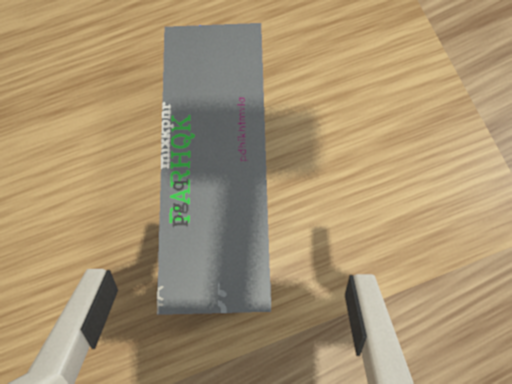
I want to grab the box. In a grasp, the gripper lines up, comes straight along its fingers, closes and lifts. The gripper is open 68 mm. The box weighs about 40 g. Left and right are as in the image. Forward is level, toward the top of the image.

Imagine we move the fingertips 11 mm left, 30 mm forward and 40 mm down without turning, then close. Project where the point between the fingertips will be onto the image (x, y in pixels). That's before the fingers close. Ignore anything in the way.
(214, 202)

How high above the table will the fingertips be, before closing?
26 mm

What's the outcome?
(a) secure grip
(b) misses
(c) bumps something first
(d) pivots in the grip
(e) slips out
a

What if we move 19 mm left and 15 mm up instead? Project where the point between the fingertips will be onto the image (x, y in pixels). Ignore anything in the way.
(149, 285)
